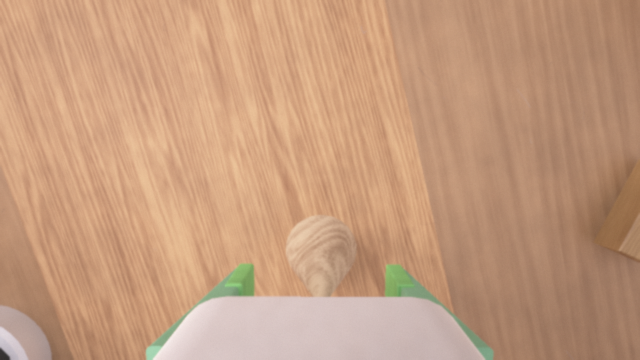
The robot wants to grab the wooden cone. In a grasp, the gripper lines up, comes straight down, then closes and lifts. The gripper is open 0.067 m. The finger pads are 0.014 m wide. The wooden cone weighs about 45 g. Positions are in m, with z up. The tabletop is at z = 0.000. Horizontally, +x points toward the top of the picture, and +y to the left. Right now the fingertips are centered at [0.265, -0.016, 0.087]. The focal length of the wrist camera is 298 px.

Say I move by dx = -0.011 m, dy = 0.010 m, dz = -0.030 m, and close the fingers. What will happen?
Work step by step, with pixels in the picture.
Open fingertips: [249, 274] and [357, 275]
Their height above the table: 0.057 m
Way in: clear.
The fingers overlap it by 0.027 m from their tips.
Width at the pads: 0.019 m
Once gripped, the pads press on it about 20° from head-on.
Weight: about 45 g
Center of mass: [321, 260], 0.003 m horizontally from the middle of where it's gripped
The pads can hold that.
Answer: It's held firmly, and lifts cleanly.

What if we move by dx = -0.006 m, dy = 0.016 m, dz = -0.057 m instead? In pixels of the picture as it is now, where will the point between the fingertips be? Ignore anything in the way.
[296, 251]

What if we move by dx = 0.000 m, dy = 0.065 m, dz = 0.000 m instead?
[193, 279]
